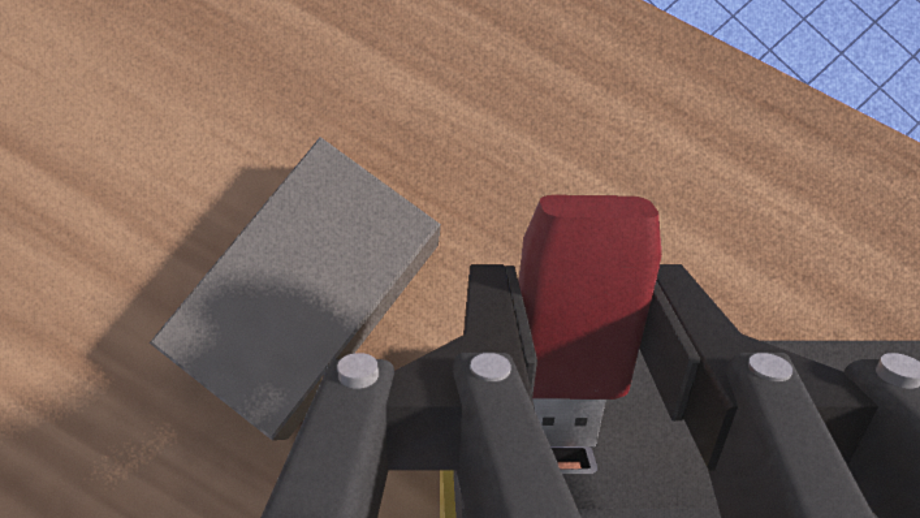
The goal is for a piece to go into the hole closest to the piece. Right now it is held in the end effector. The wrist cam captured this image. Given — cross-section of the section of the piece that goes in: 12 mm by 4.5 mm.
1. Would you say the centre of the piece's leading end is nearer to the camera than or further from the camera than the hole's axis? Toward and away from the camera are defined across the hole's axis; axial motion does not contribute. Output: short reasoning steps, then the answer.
Tip at [557, 438], hole at [551, 458]
Gap along the axis ≈ 2.9 mm
Pushed straight in, it lands at [555, 450]
Its miss has a component of 8.5 px further from the camera
Scale that way ≈ 4.14 px/mm
Offset = 8.5 / 4.14 = 2.1 mm
Answer: Further
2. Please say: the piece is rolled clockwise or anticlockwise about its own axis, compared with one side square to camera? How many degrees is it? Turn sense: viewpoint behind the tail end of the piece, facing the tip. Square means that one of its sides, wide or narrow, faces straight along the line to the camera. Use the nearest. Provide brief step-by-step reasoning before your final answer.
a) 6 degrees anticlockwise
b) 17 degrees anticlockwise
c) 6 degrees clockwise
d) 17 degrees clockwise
Across its tip, its midline runs from [522, 437] to [593, 438]
Square to the camera, that would run from [522, 430] to [593, 445]
So it's rolled about 17° anticlockwise
Answer: b
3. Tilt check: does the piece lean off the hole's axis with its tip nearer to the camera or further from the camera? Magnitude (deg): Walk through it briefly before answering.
If it were straight, the piece would be seen about 47° from end-on
It's seen about 48° from end-on
Its tail end leans 48 - 47 = 1° further from the camera, so its tip points nearer to the camera
Answer: Nearer, 1 degree
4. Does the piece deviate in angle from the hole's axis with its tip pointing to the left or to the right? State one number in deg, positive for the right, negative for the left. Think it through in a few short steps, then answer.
Tip at [557, 438]
30 mm back along its center line: [584, 284]
If it were straight, that would be at [581, 284]
The difference has a component of 2.6 px to the right
At about 7.14 px/mm, that's 2.6 / 7.14 = 0.4 mm
Its tail end leans asin(0.4 / 30) = 1° that way, so its tip points to the left
Answer: -1
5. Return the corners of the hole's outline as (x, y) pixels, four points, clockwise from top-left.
[512, 447], [585, 447], [591, 469], [516, 469]
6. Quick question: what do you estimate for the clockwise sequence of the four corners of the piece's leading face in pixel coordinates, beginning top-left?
[520, 428], [590, 429], [596, 447], [523, 447]
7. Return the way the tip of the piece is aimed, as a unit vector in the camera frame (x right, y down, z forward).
[-0.01, 0.84, 0.55]
